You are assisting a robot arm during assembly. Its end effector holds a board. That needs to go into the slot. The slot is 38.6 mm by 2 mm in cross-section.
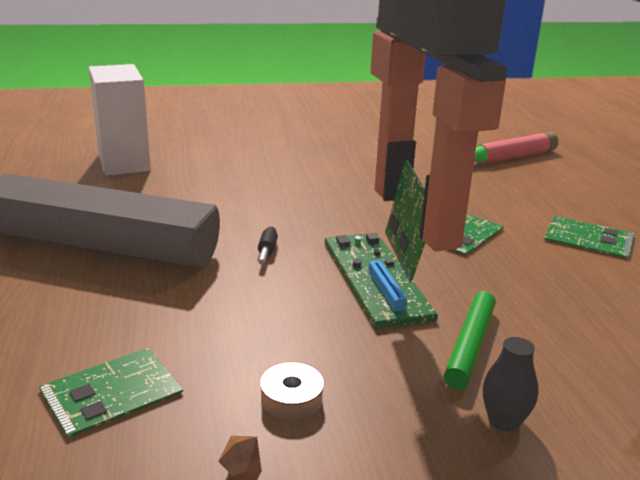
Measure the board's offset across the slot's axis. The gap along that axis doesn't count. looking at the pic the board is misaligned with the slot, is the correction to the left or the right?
to the left
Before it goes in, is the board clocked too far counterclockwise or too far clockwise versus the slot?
counterclockwise
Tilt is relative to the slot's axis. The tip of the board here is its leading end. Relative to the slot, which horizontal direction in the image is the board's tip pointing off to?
Left
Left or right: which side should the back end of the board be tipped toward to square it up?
Left
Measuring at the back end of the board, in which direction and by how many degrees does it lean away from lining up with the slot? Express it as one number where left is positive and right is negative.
-8°
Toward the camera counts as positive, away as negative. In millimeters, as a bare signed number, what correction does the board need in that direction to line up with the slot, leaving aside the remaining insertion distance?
1.7
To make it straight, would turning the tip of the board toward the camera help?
Yes
